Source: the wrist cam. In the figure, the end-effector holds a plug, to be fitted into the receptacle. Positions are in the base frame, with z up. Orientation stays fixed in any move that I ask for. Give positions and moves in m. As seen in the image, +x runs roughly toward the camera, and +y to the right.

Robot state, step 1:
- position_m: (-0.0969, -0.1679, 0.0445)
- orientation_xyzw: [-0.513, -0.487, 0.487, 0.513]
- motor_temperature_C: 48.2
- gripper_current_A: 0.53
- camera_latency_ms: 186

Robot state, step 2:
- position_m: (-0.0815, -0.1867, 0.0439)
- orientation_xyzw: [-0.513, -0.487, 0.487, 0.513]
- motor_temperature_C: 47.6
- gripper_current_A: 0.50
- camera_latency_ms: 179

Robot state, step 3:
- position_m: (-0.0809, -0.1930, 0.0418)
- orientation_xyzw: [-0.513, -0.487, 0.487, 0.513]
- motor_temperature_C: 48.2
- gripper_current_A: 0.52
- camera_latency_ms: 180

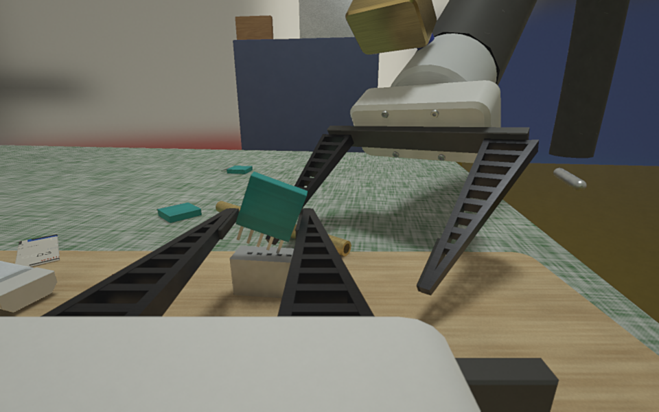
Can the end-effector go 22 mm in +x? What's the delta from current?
(0.0220, 0.0000, 0.0000)
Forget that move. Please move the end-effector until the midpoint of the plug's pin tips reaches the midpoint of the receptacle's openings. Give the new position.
(-0.0824, -0.1880, 0.0366)
